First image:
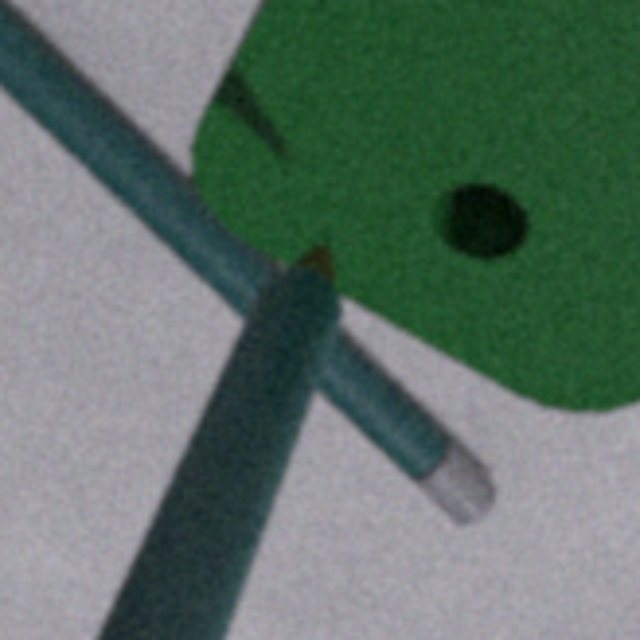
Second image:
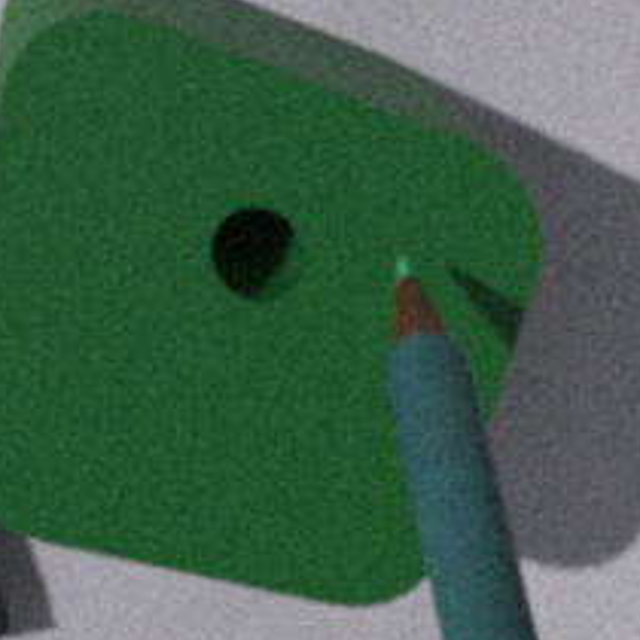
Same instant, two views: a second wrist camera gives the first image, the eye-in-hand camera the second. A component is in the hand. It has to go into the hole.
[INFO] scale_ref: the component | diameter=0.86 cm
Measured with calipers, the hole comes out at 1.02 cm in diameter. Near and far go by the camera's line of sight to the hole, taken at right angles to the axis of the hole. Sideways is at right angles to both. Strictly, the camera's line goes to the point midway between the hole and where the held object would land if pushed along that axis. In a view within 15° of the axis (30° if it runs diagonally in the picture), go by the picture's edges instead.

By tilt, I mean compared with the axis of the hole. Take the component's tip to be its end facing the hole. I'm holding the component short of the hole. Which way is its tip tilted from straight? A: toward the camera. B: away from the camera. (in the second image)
A
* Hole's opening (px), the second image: [259, 255]
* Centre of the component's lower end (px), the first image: [328, 238]
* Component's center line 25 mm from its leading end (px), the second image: [437, 409]
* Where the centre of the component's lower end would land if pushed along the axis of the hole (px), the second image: [391, 240]
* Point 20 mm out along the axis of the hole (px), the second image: [282, 312]
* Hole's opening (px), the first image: [481, 222]
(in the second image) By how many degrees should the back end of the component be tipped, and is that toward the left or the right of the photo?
10.5°, toward the right.
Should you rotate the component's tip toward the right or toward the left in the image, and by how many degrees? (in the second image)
Toward the left, 10.5°
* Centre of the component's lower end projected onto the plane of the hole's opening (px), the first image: [345, 196]
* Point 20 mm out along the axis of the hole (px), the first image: [438, 348]
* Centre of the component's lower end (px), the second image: [402, 258]
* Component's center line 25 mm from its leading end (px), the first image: [287, 336]
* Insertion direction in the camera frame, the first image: [0.30, -0.71, 0.63]
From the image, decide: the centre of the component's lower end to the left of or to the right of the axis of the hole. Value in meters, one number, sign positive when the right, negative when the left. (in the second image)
0.014
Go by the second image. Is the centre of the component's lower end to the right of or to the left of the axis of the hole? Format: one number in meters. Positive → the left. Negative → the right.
-0.014
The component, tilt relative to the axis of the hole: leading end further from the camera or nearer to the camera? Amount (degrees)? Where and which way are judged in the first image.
18.9° further
